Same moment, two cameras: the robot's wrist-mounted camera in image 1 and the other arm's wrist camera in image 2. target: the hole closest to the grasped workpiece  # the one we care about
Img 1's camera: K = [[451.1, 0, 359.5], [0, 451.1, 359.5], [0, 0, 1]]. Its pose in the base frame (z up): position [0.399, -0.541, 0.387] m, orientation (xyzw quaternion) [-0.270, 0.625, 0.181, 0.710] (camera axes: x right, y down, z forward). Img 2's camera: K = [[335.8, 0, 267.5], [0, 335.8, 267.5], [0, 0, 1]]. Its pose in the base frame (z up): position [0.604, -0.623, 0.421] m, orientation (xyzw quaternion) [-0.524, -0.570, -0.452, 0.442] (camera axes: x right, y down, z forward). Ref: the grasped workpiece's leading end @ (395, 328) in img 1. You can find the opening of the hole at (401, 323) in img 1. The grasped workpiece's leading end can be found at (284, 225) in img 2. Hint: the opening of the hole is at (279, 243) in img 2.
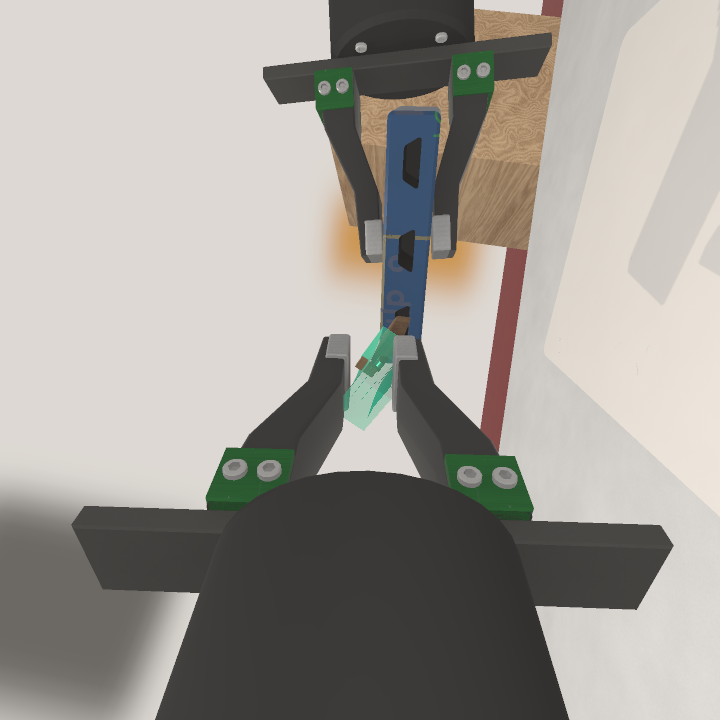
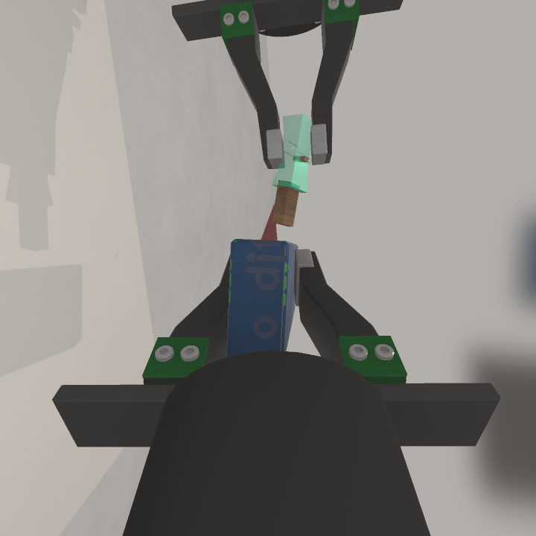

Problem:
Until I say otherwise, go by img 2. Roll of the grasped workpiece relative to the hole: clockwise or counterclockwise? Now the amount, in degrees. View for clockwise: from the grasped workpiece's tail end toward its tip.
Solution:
Clockwise, 30°
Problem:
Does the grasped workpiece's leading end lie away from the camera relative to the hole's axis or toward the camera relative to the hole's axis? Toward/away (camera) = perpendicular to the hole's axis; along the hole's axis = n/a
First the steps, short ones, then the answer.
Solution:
Img 2: tip at (284, 225), hole at (279, 243)
Img 1: tip at (395, 328), hole at (401, 323)
Let g be the gap along the axis, d the offset away from img 2's camera, and s the offset to the right in img 2
s ≈ 1.9 mm
In img 2 it looks 10.8 mm out along the axis: 1.0 g - 0.01 d = 10.8
In img 1 it looks 2.3 mm out along the axis: 0.45 g + 0.88 d + 0.14 s = 2.3
Solving: g = 10.8 mm, d = -3.2 mm
So: Toward
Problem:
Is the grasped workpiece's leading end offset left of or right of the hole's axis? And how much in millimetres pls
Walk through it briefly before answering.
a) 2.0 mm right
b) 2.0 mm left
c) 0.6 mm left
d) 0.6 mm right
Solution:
Tip at (284, 225), hole at (279, 243)
Gap along the axis ≈ 10.8 mm
Pushed straight in, it lands at (283, 243)
Its miss has a component of 3.3 px right
Scale that way ≈ 1.68 px/mm
Offset = 3.3 / 1.68 = 2.0 mm
So: a
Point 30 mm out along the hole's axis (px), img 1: (396, 355)
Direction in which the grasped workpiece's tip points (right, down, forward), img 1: [0.27, -0.50, 0.82]
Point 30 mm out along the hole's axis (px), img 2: (282, 192)
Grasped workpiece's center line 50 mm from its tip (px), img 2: (298, 139)
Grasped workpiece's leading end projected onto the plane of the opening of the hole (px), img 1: (397, 317)
